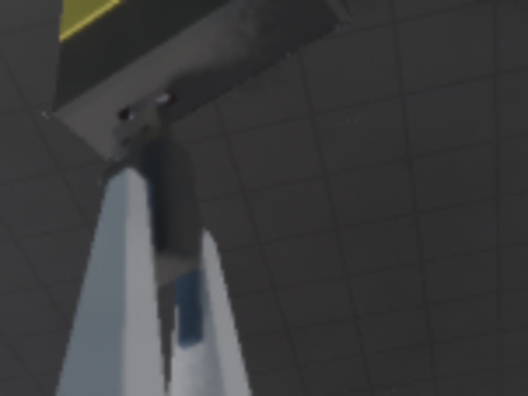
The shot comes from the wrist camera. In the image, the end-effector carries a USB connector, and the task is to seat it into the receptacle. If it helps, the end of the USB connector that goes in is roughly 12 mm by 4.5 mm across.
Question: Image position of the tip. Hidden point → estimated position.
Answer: (140, 119)
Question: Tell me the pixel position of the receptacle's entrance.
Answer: (146, 107)
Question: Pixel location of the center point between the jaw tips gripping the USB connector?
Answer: (163, 205)
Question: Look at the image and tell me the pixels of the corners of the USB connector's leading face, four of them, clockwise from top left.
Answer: (111, 128), (156, 99), (170, 110), (125, 139)
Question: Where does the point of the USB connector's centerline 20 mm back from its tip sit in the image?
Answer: (149, 197)
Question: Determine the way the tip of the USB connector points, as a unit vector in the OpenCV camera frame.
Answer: [-0.10, -0.75, 0.66]
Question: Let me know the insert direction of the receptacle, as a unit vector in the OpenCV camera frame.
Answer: [-0.02, -0.68, 0.74]
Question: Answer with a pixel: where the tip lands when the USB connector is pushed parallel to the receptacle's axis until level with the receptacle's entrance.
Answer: (140, 110)
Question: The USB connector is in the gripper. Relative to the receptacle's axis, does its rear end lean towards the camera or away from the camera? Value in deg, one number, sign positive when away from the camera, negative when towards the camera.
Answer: 6
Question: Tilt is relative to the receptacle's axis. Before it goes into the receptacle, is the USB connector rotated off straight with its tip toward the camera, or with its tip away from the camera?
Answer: It's rotated with its tip toward the camera.
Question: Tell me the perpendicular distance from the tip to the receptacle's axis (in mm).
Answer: 2
